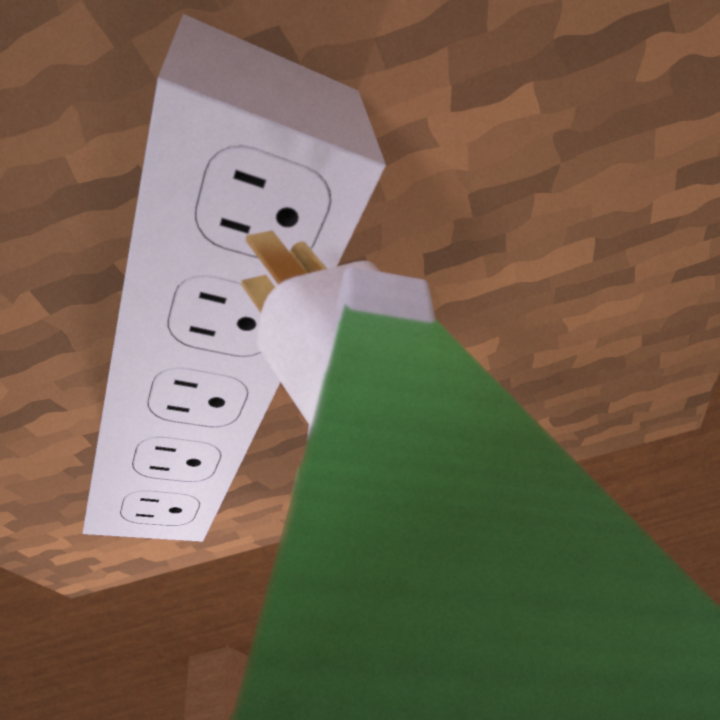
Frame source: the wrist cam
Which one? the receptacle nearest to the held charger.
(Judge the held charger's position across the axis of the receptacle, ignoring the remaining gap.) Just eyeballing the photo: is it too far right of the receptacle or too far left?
It's too far right.

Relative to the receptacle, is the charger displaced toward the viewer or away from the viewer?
Away from the viewer

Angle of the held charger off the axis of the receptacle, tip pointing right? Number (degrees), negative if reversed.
-27

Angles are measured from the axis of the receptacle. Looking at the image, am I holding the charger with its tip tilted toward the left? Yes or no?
Yes

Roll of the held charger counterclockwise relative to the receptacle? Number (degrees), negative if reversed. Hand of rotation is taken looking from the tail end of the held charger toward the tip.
12

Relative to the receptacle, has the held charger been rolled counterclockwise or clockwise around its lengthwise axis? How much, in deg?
12° counterclockwise

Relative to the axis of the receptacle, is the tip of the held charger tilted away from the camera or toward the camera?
toward
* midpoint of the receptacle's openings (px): (263, 210)
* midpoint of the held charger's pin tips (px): (275, 253)
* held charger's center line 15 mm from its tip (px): (308, 296)
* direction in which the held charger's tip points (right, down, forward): [-0.55, -0.71, 0.43]
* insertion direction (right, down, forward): [-0.13, -0.71, 0.69]
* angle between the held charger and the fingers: 36°
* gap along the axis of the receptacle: 1.11 cm
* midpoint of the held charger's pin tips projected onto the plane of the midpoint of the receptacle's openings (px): (274, 227)
